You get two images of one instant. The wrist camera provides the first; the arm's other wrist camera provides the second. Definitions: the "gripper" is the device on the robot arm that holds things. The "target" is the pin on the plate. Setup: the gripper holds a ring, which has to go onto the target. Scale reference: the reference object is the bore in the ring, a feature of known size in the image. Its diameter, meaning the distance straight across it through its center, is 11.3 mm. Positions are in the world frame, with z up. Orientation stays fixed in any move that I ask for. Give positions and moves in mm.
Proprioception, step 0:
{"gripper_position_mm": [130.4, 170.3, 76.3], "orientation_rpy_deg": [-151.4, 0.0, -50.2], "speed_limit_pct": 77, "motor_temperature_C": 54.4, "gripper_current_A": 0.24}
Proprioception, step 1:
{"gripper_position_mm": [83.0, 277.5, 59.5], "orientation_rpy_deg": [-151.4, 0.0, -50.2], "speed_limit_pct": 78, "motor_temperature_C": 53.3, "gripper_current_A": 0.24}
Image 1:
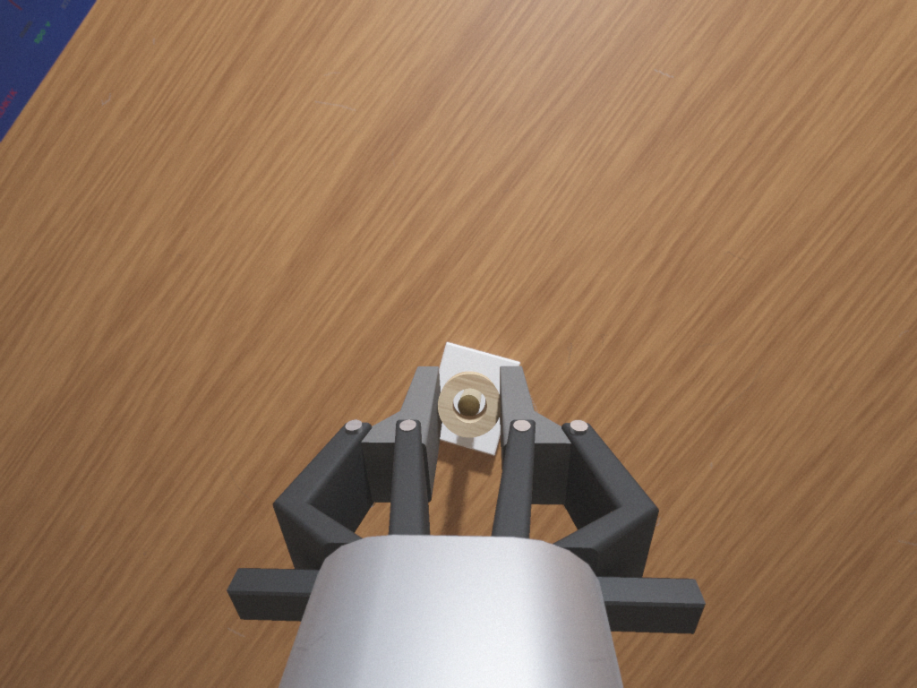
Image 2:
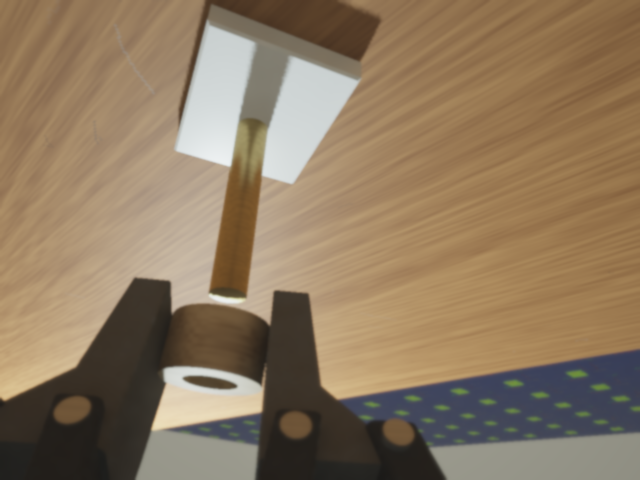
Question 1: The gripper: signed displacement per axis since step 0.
[-47.4, 107.2, -16.8]
